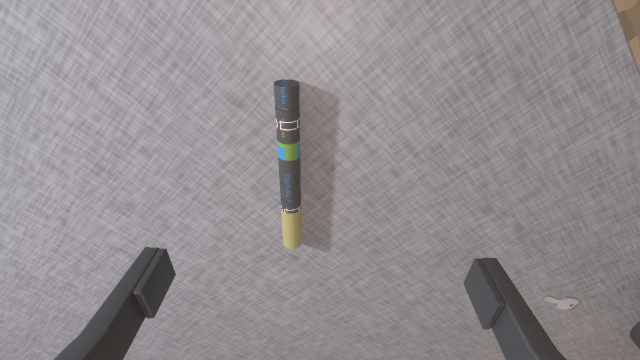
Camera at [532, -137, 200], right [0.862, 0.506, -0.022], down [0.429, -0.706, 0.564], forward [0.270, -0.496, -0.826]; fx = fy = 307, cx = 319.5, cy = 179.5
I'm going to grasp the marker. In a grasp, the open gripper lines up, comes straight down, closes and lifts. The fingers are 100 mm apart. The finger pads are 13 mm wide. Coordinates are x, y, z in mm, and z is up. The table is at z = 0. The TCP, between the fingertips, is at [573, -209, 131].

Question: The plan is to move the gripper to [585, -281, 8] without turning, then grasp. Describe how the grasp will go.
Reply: It's held firmly, and lifts cleanly.

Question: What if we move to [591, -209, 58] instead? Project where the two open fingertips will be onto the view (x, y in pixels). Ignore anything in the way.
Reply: [260, 169] and [442, 175]

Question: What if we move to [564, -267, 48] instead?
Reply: [187, 208] and [342, 213]
